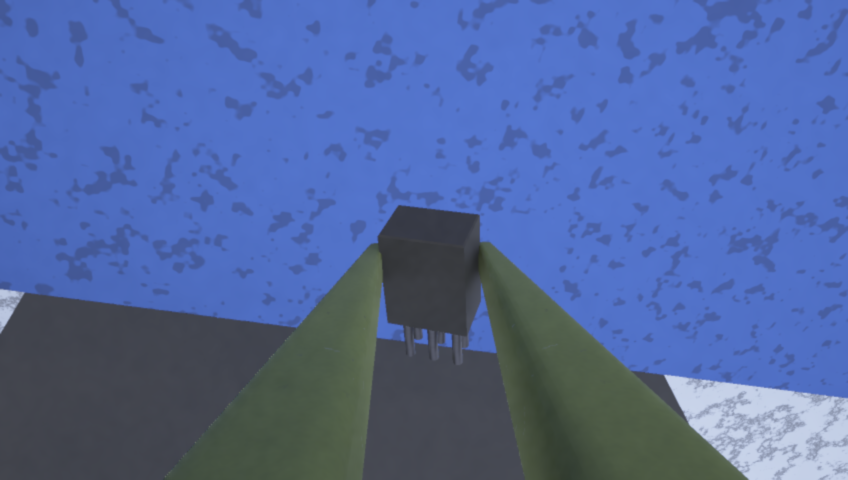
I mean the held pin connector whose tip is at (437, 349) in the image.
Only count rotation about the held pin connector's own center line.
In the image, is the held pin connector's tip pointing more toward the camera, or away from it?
away
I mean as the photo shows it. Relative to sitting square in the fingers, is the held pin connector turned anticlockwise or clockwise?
clockwise
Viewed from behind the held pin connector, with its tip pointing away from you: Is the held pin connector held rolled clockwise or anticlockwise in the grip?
clockwise
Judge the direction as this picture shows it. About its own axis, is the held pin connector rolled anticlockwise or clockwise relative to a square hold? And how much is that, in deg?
clockwise, 19 degrees
